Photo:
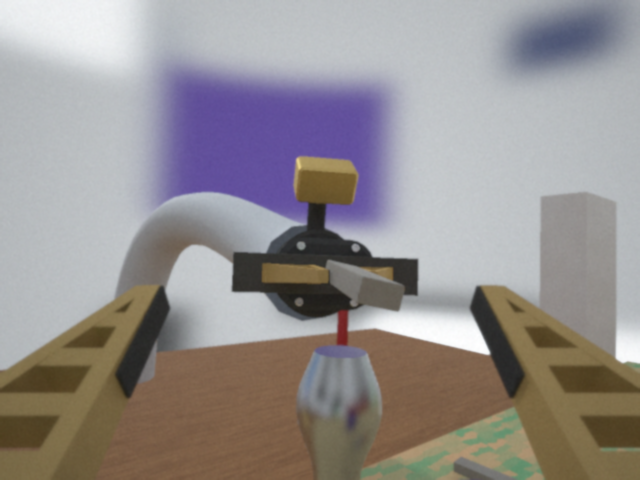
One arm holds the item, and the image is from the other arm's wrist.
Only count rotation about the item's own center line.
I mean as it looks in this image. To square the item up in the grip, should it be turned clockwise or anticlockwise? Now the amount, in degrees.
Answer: 11° anticlockwise
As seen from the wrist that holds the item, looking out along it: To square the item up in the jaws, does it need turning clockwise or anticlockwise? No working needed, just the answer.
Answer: Clockwise
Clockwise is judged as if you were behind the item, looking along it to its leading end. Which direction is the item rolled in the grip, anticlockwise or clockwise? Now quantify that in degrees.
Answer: 11° anticlockwise
